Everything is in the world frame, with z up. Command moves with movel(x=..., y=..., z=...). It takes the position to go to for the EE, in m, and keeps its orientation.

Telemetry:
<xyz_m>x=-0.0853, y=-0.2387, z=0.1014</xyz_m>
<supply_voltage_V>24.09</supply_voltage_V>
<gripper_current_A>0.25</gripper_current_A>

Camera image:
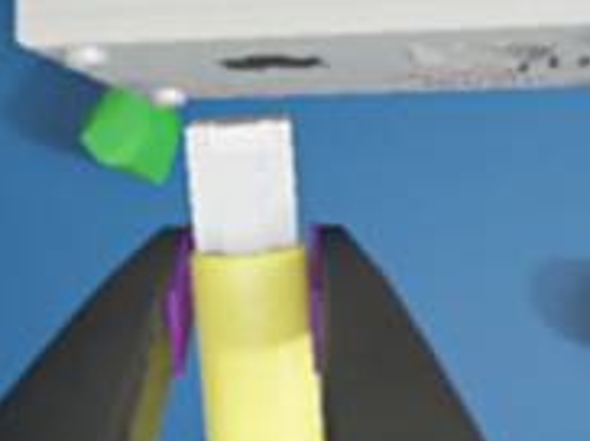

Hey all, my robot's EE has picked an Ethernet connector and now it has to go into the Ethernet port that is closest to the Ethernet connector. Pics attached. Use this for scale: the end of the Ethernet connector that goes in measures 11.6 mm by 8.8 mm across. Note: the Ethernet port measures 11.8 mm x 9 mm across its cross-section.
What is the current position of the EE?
x=-0.0853, y=-0.2387, z=0.1014
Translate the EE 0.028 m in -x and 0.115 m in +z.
movel(x=-0.1133, y=-0.2387, z=0.2164)
